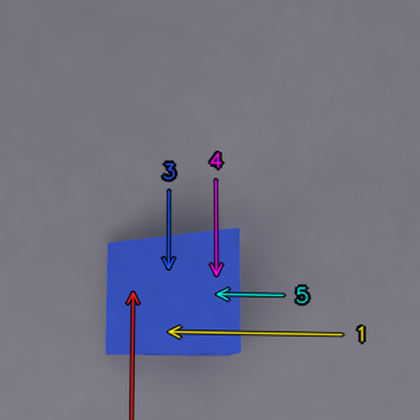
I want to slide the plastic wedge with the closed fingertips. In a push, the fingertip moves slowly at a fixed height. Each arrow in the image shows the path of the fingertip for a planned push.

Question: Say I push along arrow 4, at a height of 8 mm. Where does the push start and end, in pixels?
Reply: From (215, 179) to (216, 274)

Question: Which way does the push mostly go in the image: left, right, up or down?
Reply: down

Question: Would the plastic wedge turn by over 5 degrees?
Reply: Yes
